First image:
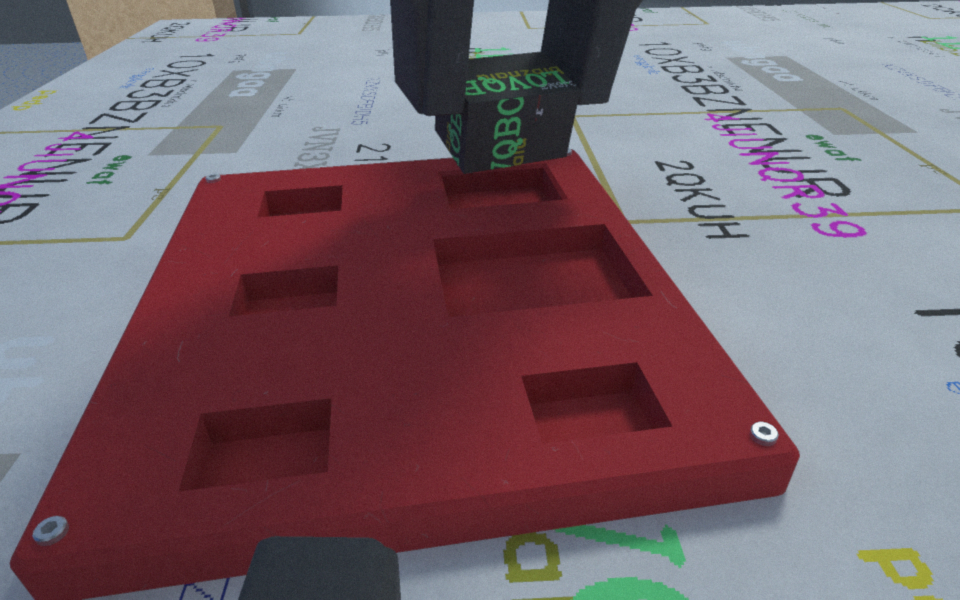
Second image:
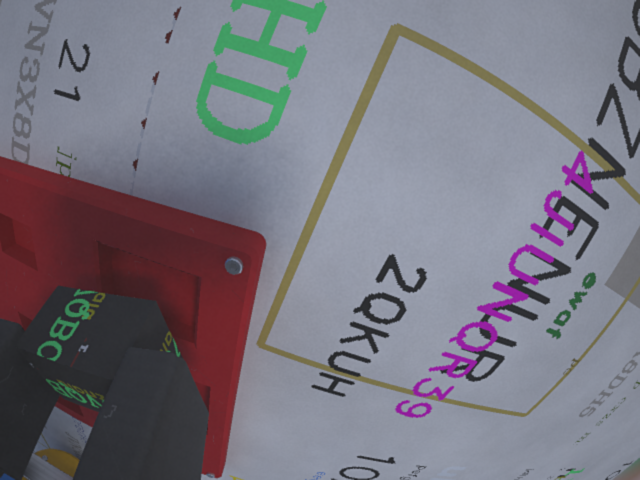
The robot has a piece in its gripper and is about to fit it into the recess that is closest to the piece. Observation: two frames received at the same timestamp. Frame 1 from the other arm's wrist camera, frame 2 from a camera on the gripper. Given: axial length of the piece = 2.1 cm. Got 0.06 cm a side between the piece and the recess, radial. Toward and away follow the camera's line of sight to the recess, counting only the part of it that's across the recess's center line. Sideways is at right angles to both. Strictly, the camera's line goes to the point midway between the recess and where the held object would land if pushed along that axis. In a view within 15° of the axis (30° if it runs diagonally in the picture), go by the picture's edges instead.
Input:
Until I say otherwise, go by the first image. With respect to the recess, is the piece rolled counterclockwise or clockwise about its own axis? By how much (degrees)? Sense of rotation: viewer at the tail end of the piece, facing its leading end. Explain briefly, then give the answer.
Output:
Across its leading end, its midline runs from x=448, y=151 to x=548, y=136
Matched to the recess, that would run from x=445, y=144 to x=552, y=143
So it's rolled about 14° counterclockwise
Answer: counterclockwise, 14°
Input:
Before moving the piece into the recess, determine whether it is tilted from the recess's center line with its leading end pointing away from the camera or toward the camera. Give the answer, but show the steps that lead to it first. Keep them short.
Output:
Leading end at x=499, y=143
20 mm back along its center line: x=507, y=79
If it were straight, that would be at x=500, y=74
The difference has a component of 3.6 px toward the camera
At about 1.03 px/mm, that's 3.6 / 1.03 = 3.5 mm
Its tail end leans asin(3.5 / 20) = 10° that way, so its leading end points away from the camera
Answer: away
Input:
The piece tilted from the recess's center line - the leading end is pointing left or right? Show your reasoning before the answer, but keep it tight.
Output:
Leading end at x=499, y=143
20 mm back along its center line: x=507, y=79
If it were straight, that would be at x=500, y=74
The difference has a component of 7.3 px right
At about 3.62 px/mm, that's 7.3 / 3.62 = 2.0 mm
Its tail end leans asin(2.0 / 20) = 6° that way, so its leading end points left
Answer: left
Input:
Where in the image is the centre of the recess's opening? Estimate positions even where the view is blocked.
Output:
x=499, y=184
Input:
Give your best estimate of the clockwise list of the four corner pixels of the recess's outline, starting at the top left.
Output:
x=441, y=172, x=543, y=164, x=563, y=197, x=450, y=207
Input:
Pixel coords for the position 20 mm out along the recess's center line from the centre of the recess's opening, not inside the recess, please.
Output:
x=500, y=121
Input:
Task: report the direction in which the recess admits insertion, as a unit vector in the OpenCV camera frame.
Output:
[0.01, 0.82, 0.57]
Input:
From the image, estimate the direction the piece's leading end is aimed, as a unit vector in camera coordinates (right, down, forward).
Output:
[-0.08, 0.70, 0.70]
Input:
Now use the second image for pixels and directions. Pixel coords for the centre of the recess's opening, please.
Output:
x=143, y=296
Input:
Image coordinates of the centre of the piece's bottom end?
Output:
x=119, y=324
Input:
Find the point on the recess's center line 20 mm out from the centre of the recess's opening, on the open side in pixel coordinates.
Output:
x=106, y=340
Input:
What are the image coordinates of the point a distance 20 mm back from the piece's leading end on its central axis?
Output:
x=86, y=387
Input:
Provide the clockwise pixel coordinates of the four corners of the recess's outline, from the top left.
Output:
x=95, y=243, x=197, y=279, x=192, y=345, x=102, y=310
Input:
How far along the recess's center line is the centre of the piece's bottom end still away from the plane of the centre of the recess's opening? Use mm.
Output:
13.3 mm
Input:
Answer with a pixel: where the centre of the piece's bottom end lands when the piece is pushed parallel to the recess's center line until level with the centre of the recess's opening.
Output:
x=142, y=297
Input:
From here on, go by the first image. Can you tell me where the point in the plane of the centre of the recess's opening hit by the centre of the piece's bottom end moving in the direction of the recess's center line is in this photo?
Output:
x=499, y=185
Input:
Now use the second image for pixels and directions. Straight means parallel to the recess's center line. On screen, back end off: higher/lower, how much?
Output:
Lower, 9°
